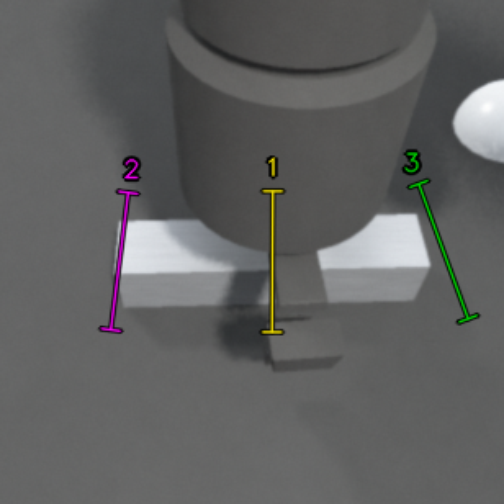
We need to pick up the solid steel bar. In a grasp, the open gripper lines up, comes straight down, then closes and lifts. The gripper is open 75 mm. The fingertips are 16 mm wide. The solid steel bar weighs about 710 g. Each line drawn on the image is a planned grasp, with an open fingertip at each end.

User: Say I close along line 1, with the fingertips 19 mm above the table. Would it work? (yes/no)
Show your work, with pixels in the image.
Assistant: Open fingertips: (272, 332) and (272, 191)
Way in: clear.
The fingers overlap it by 7 mm from their tips.
Width at the pads: 28 mm
Once gripped, the pads press on it head-on.
Weight: about 710 g
Center of mass: (267, 261), 2 mm horizontally from the middle of where it's gripped
The pads can hold that.
Answer: yes
